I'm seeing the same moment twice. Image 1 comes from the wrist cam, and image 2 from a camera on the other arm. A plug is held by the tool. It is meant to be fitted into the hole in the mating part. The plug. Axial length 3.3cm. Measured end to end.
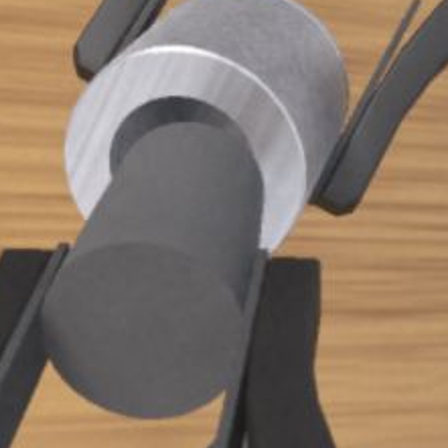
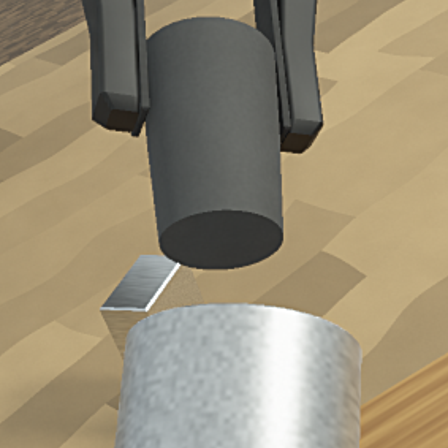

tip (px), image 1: (192, 188)
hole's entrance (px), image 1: (182, 168)
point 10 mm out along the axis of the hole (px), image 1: (161, 196)
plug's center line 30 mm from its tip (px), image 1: (148, 316)
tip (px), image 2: (221, 241)
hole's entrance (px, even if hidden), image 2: (245, 347)
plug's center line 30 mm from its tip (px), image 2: (209, 77)
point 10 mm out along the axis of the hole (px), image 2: (249, 286)
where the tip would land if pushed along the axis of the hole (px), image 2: (215, 334)
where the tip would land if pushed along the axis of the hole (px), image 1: (221, 148)
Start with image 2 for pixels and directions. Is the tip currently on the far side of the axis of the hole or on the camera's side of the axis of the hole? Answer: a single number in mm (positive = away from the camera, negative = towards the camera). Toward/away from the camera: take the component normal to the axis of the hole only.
-4.8
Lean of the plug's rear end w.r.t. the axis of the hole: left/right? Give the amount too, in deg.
left, 8 degrees
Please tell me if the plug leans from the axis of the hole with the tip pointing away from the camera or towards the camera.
towards
